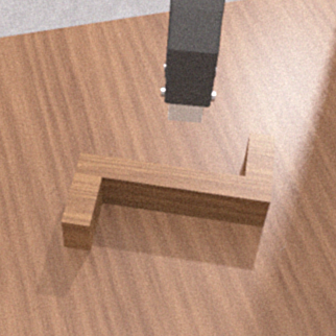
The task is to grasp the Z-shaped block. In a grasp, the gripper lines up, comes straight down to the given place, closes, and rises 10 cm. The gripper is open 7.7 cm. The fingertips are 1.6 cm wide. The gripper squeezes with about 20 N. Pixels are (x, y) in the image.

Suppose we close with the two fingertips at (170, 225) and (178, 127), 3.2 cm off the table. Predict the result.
The fingers miss it, and close on air.
